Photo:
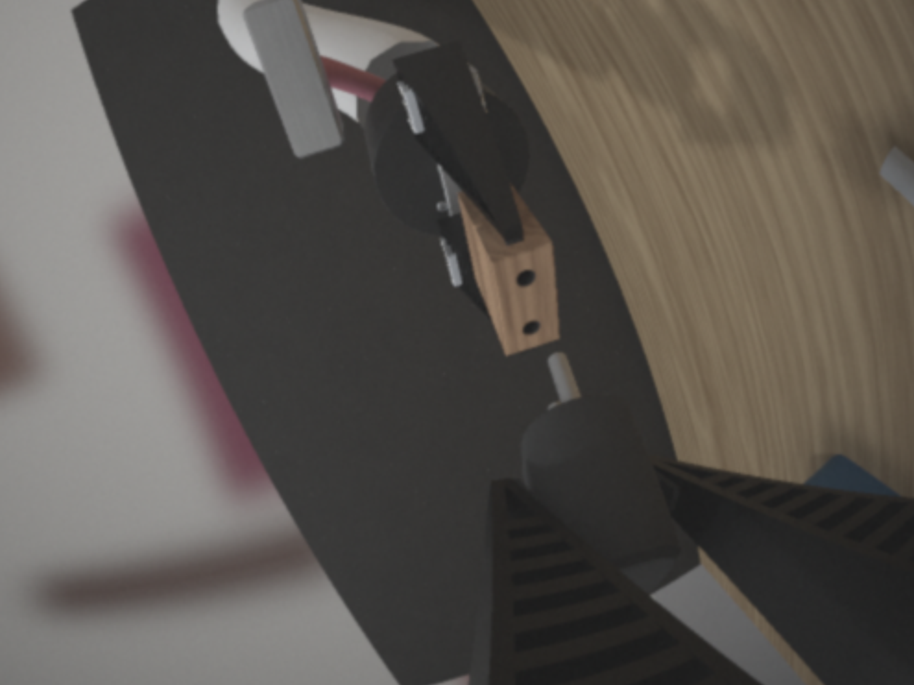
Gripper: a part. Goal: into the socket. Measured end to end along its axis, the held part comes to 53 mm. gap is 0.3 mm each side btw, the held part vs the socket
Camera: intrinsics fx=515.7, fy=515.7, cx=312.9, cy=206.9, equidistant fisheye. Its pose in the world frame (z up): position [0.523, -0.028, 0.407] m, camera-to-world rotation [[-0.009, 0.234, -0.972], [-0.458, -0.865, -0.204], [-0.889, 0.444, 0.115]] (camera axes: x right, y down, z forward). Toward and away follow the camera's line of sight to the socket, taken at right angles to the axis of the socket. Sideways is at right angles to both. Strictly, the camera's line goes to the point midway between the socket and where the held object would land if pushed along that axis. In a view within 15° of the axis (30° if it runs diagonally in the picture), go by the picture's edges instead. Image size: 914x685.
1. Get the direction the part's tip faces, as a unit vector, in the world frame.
[-0.96, 0.22, -0.20]
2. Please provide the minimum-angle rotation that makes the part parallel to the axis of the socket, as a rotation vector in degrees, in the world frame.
[1, 4, 1]
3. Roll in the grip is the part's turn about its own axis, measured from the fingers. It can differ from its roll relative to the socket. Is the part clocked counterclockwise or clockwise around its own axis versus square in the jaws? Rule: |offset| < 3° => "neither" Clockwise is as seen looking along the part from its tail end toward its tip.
counterclockwise
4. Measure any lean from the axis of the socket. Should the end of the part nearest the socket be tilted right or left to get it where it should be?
left
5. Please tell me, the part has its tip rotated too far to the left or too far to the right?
Too far to the right.
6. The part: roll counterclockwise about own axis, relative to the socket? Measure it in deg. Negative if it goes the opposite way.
-1
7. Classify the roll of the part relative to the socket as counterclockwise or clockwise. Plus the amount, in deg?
clockwise, 1°
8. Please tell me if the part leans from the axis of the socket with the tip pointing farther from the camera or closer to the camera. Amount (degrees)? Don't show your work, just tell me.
0°
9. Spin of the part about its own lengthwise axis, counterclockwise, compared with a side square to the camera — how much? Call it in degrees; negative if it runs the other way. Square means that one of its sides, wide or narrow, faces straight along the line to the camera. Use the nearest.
-12
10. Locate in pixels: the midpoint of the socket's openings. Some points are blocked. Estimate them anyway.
[528, 304]
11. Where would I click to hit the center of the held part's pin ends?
[555, 383]
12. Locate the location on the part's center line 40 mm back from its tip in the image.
[598, 531]
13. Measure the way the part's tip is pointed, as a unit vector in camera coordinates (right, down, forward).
[0.08, -0.50, 0.86]
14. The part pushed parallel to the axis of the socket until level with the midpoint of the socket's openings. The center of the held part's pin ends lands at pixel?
[521, 308]
